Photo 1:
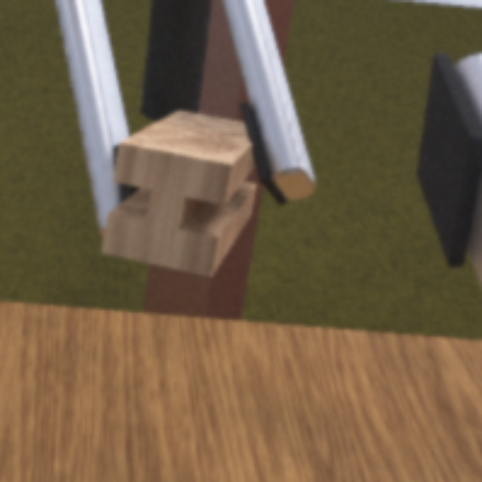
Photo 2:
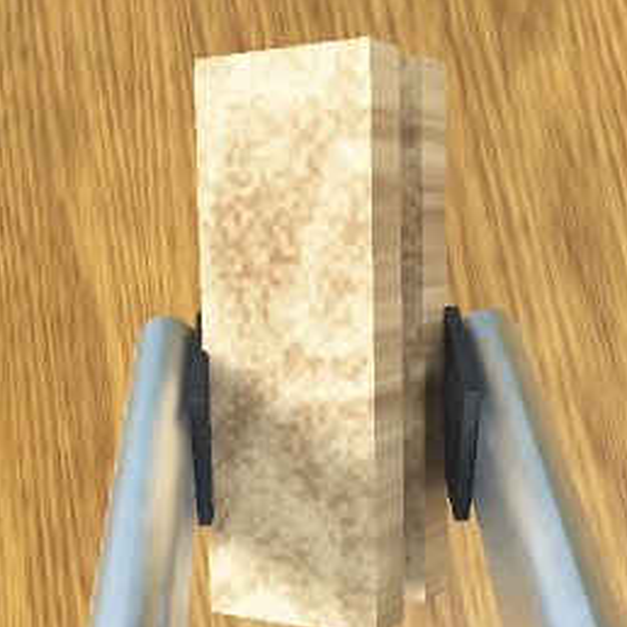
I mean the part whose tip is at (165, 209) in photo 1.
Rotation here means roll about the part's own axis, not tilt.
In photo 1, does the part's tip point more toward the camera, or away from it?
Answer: Toward
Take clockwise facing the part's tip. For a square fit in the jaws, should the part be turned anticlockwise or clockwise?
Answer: Anticlockwise
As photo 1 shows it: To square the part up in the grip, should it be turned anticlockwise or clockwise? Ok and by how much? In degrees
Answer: Anticlockwise, 29°
